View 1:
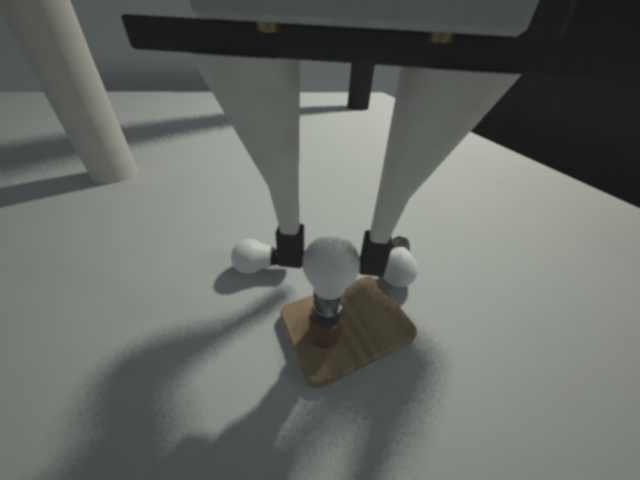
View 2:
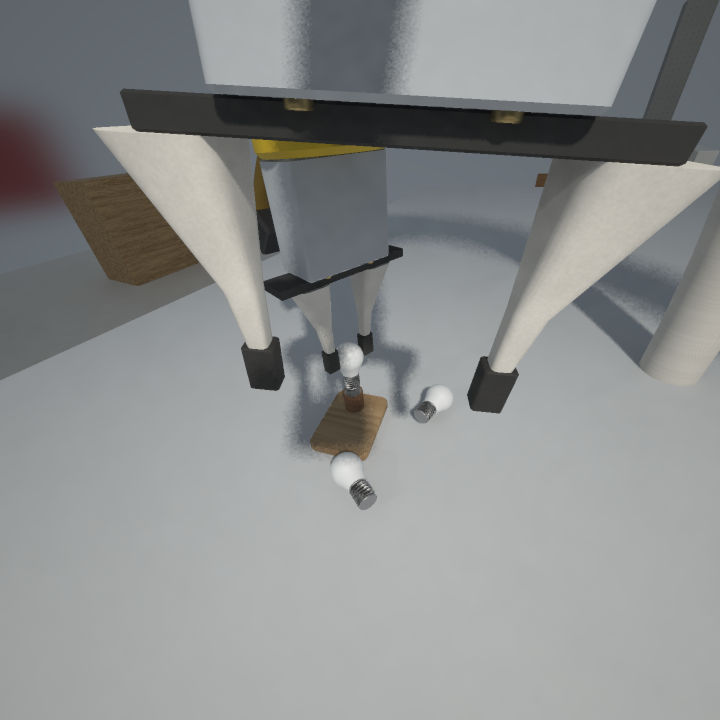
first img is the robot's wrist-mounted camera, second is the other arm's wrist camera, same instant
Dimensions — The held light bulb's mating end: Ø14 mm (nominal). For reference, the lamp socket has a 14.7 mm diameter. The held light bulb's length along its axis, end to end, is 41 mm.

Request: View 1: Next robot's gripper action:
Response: It's lined up and straight, so slide it straight in.
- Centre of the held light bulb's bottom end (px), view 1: (327, 305)
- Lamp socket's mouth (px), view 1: (326, 314)
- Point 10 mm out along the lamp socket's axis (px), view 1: (327, 302)
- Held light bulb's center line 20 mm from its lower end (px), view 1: (329, 277)
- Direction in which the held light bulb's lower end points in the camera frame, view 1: [-0.05, 0.78, 0.63]
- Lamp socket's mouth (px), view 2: (352, 391)
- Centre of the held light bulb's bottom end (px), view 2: (352, 384)
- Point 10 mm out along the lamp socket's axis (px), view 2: (351, 382)
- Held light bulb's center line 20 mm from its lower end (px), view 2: (349, 366)
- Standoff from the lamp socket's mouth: 7.2 mm
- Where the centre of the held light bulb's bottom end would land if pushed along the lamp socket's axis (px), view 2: (352, 391)
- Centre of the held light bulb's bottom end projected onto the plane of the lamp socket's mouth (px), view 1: (326, 314)

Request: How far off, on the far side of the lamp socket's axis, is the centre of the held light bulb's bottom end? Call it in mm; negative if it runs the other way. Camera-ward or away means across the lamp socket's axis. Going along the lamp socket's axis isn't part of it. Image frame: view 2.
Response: -0.1

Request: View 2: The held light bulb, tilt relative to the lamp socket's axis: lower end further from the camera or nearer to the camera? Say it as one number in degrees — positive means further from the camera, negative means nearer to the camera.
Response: 0
